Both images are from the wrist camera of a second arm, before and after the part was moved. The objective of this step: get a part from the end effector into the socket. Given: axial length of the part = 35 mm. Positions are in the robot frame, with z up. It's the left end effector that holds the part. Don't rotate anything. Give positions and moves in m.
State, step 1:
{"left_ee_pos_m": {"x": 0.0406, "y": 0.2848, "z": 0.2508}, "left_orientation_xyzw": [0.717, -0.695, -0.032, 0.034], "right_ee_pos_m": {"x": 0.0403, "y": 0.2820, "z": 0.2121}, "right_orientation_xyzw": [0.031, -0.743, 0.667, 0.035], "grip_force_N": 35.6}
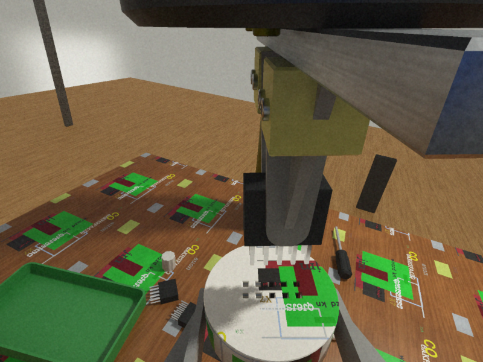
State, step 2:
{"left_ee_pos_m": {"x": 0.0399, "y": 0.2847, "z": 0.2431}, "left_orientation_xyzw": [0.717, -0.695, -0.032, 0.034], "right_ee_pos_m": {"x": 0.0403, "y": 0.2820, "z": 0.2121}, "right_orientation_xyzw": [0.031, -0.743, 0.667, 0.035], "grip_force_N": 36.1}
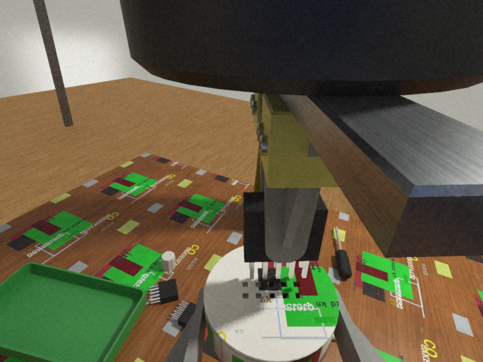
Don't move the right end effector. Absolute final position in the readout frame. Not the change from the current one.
{"x": 0.0403, "y": 0.2820, "z": 0.2121}

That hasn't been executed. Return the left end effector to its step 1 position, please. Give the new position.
{"x": 0.0406, "y": 0.2848, "z": 0.2508}
